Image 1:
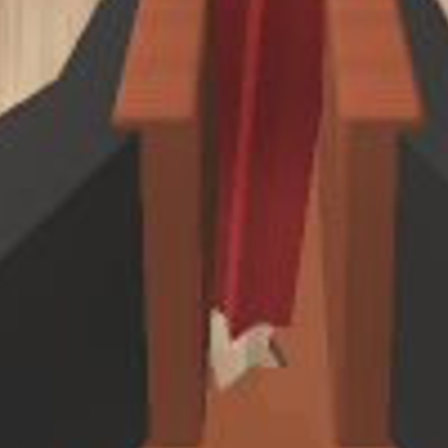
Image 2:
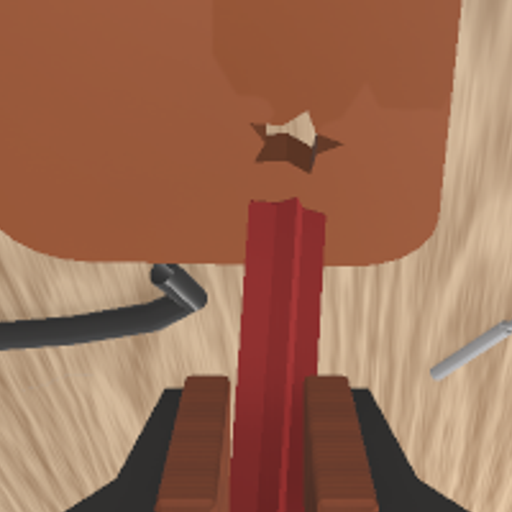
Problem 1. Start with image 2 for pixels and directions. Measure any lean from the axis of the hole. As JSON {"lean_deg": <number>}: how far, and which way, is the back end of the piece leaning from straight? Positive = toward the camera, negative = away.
{"lean_deg": -13}
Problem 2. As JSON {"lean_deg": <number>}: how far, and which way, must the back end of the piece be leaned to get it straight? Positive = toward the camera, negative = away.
{"lean_deg": 13}
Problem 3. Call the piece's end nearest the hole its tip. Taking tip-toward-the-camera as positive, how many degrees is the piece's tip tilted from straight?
13 degrees
